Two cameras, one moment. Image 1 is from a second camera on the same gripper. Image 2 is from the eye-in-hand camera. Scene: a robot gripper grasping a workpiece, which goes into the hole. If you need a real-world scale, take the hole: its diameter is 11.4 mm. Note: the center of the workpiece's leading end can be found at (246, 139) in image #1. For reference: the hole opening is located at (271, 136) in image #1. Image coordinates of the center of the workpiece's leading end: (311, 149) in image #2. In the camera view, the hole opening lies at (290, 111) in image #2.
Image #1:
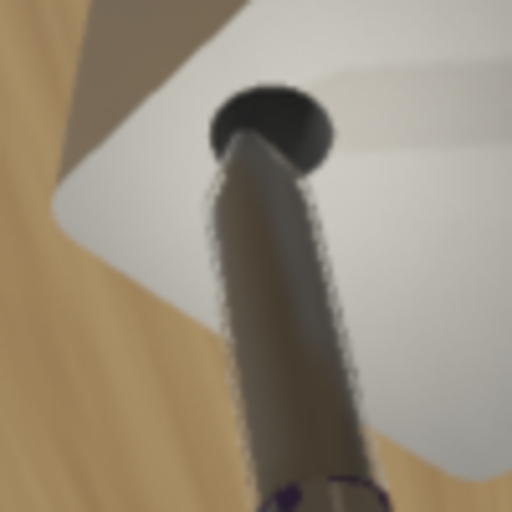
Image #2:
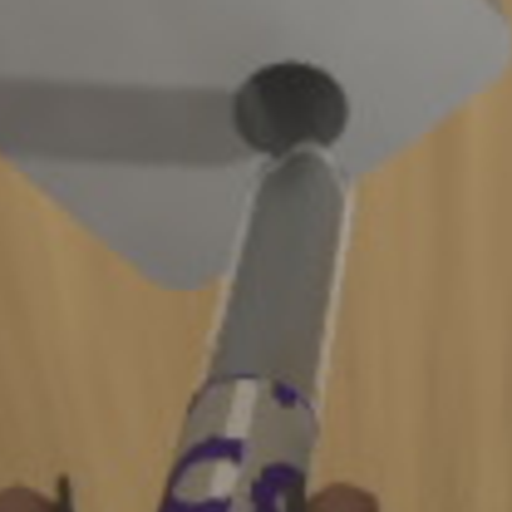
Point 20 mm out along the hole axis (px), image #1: (276, 284)
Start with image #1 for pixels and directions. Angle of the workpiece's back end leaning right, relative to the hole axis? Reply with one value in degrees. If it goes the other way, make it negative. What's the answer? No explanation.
7
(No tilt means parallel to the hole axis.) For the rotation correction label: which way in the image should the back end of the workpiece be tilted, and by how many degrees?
Left, 7°
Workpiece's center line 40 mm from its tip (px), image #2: (251, 423)
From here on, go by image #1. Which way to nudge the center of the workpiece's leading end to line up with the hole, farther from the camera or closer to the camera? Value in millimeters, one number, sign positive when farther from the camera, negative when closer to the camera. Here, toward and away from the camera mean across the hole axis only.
2.1
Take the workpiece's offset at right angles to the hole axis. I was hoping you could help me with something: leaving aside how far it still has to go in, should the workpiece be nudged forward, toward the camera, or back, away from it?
back
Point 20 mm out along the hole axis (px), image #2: (288, 238)
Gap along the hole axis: 3.3 mm
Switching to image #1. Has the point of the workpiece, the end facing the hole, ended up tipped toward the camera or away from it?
Toward the camera
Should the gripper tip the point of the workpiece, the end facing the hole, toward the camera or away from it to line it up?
Away from it
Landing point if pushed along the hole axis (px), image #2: (311, 130)
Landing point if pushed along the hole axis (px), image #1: (246, 118)
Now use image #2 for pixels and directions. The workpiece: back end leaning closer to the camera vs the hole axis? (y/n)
Yes
